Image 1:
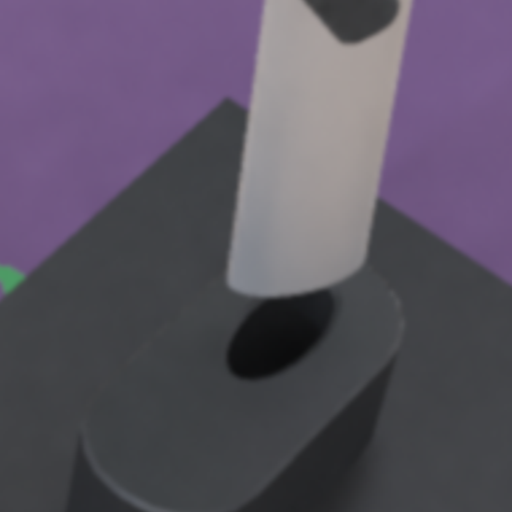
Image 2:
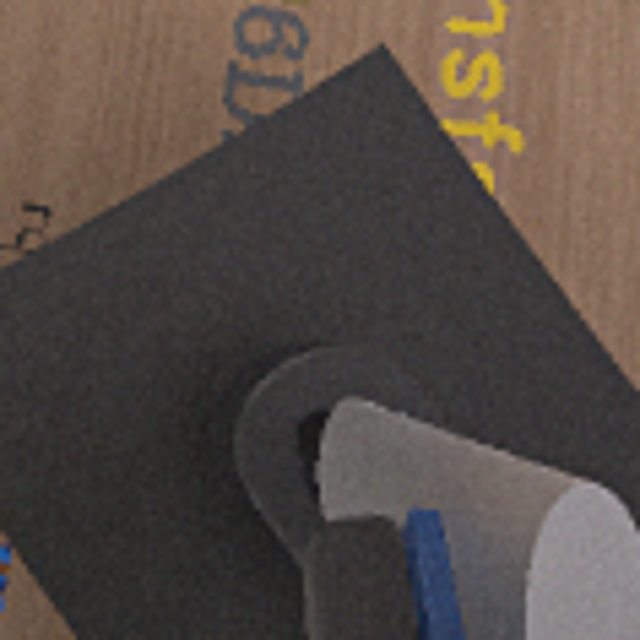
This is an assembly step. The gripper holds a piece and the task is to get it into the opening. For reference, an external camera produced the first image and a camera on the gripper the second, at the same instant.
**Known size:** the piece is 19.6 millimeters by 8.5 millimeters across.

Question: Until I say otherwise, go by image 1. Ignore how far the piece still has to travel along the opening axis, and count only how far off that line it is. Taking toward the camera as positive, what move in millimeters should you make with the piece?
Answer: 2.8 mm

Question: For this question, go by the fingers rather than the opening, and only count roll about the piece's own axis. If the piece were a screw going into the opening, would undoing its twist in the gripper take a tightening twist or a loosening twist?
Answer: It would take a tightening twist of 8.7 degrees.

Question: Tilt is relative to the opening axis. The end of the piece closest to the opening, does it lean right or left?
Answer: It leans right.

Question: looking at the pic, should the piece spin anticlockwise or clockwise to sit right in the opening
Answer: anticlockwise

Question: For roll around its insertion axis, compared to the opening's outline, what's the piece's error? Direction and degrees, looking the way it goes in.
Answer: Clockwise 31.7°

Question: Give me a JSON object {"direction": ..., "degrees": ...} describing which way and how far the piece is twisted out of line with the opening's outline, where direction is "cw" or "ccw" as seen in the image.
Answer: {"direction": "cw", "degrees": 31.7}
